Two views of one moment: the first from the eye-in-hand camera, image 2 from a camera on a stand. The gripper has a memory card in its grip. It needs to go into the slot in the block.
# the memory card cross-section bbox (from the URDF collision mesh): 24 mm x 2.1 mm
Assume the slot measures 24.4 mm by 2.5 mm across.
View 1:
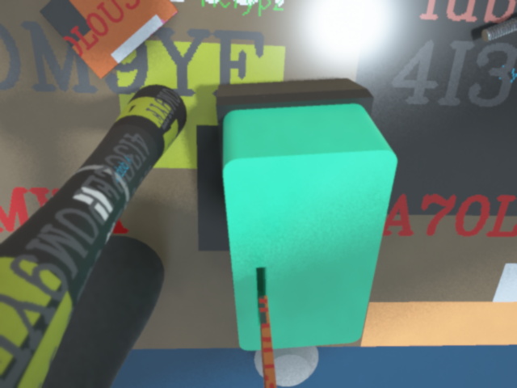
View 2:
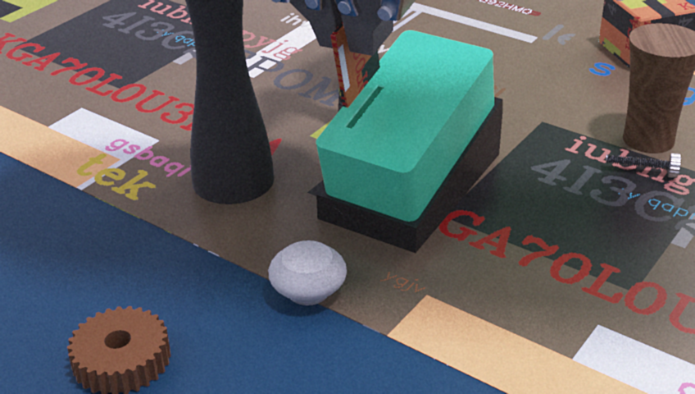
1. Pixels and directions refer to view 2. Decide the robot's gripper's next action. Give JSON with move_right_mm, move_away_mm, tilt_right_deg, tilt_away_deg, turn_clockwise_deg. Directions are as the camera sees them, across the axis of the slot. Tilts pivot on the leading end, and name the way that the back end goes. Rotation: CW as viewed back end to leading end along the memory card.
{"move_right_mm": 0.0, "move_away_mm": -0.2, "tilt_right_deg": 0, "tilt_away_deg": 0, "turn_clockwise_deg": 0}
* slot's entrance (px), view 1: (261, 298)
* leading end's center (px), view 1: (263, 324)
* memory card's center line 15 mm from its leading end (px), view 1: (268, 378)
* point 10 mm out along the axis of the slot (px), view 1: (264, 328)
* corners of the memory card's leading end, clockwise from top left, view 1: (258, 295), (267, 295), (268, 350), (261, 351)
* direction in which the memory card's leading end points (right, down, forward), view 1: [-0.06, -0.59, 0.81]
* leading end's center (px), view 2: (362, 87)
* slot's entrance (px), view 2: (364, 106)
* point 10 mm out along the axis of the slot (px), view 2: (361, 85)
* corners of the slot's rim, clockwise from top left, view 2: (377, 85), (383, 86), (351, 127), (345, 126)
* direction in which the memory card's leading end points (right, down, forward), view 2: [0.13, 0.69, 0.72]
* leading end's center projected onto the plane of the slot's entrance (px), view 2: (364, 105)
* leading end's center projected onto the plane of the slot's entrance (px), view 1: (261, 297)
